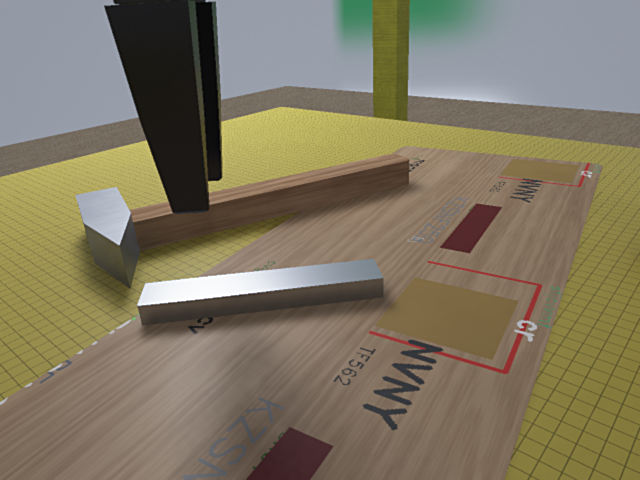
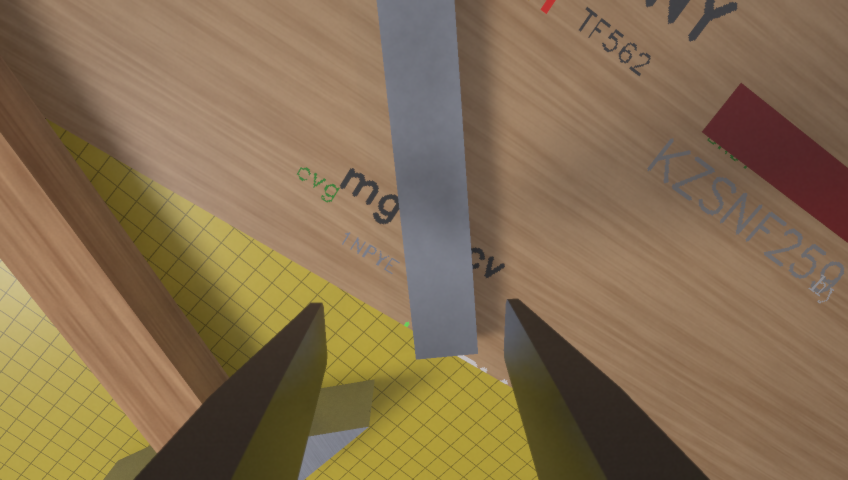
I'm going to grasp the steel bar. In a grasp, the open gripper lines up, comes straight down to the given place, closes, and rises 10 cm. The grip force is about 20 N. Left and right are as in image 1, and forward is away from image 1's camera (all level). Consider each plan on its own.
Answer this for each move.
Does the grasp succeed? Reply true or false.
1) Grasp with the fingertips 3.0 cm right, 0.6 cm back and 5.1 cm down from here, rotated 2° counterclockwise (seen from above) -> false
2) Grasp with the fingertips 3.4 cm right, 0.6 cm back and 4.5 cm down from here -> false
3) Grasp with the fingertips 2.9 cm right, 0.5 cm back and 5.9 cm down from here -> true
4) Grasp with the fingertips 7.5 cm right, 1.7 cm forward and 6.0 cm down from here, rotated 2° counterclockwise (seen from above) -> false
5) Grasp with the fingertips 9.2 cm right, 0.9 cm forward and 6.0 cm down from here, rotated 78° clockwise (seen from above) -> false
